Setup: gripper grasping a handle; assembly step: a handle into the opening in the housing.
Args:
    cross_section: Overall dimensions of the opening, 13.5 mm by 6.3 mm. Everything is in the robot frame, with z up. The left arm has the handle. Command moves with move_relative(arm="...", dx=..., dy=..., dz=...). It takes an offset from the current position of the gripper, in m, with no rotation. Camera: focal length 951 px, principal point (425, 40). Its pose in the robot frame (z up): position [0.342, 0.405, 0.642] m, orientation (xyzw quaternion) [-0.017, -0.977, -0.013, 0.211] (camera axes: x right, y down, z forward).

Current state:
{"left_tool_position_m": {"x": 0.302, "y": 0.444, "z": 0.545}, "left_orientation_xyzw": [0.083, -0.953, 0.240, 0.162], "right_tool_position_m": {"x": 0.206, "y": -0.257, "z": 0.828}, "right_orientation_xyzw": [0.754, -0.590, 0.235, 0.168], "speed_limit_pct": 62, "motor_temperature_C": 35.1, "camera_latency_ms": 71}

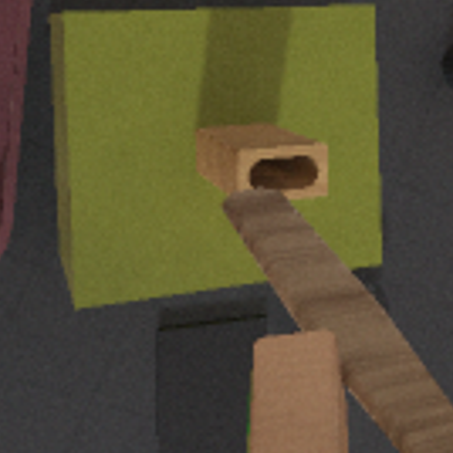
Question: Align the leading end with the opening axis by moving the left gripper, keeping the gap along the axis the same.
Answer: move_relative(arm="left", dx=-0.010, dy=-0.001, dz=0.000)
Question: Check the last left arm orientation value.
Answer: [0.083, -0.953, 0.240, 0.162]
